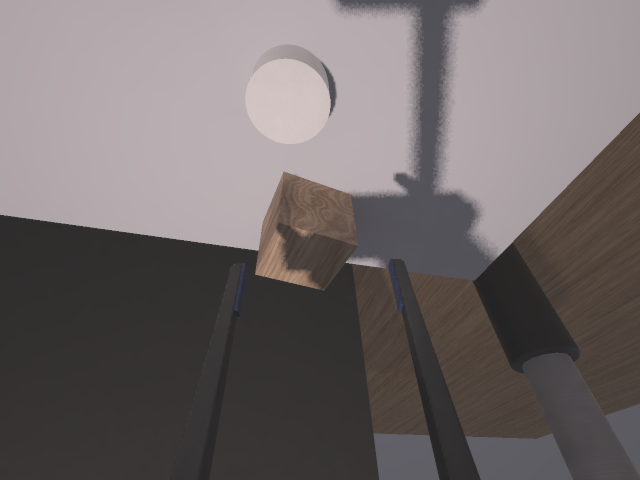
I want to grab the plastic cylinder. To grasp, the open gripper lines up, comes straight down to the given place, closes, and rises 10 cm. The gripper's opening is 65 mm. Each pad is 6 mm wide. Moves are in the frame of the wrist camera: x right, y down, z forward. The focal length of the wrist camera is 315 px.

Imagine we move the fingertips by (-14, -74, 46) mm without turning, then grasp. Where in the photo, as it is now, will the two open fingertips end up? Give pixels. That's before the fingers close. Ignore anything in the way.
(240, 137) and (348, 134)

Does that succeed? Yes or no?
No

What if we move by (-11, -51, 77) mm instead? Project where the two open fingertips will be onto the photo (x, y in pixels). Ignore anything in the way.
(256, 184) and (349, 182)

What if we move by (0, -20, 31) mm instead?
(259, 225) and (376, 222)

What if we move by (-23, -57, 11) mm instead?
(206, 149) and (338, 146)

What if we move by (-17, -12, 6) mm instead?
(213, 240) and (350, 236)
